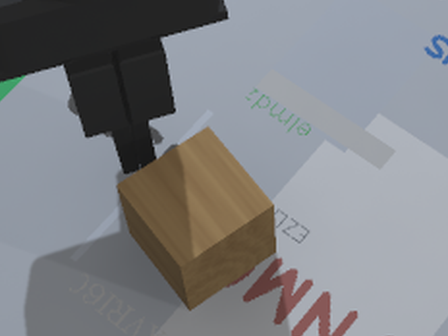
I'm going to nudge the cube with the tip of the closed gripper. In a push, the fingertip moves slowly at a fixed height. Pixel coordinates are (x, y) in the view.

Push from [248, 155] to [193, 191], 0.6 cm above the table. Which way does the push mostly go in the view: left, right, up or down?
left

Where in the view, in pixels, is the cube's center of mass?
[199, 219]

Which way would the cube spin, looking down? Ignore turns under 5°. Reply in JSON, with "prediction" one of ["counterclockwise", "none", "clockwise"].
{"prediction": "counterclockwise"}
